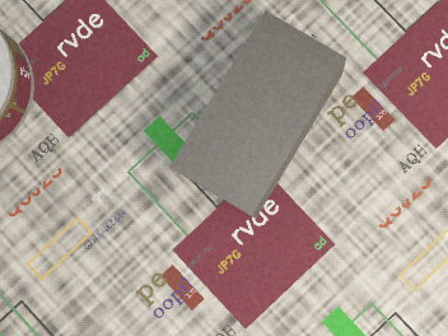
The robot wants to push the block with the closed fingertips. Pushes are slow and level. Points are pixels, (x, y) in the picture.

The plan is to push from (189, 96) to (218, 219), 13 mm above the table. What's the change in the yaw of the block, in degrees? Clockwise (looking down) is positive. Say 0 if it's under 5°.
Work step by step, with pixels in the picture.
In the picture, it goes mostly down.
The center of mass is at (260, 118).
The push's line passes left of the center of mass.
Pushing down, left of the center of mass, turns it counterclockwise.
Answer: -30
